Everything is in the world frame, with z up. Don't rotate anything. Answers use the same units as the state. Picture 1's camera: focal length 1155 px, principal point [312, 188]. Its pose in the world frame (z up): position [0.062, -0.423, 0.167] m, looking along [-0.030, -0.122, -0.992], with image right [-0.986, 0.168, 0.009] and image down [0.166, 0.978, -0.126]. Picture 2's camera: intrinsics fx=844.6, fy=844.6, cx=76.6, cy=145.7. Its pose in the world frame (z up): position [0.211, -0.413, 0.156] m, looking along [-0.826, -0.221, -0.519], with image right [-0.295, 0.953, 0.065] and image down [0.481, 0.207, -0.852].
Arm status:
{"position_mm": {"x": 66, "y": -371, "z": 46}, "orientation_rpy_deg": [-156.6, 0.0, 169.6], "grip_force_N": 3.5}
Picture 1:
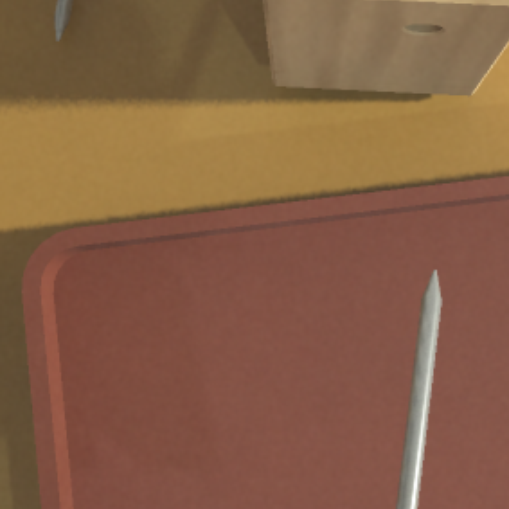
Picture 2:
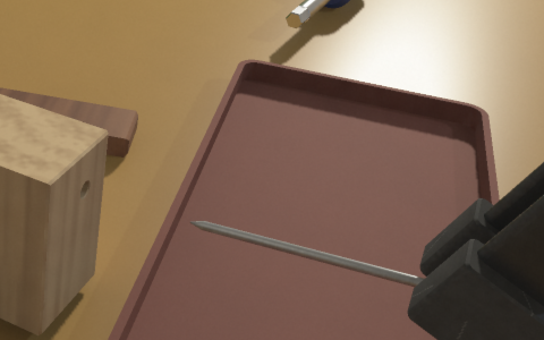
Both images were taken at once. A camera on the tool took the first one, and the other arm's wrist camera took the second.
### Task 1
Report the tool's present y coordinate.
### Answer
-371
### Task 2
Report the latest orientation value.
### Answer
[-156.6, 0.0, 169.6]
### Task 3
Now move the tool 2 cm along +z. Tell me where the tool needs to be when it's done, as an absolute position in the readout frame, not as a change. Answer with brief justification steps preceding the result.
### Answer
Now at {"x": 66, "y": -371, "z": 46}
Move by {"x": 0, "y": 0, "z": 20}
x: 66 + 0 = 66
y: -371 + 0 = -371
z: 46 + 20 = 66
Answer: {"x": 66, "y": -371, "z": 66}
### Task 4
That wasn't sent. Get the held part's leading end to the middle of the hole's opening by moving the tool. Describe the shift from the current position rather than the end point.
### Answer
{"x": -4, "y": -27, "z": 0}
